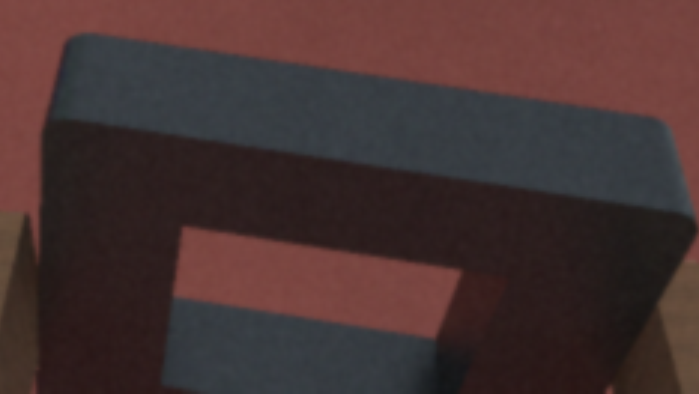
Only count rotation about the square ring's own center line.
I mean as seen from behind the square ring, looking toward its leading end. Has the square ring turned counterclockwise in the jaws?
No
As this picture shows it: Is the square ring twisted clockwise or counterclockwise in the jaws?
Clockwise
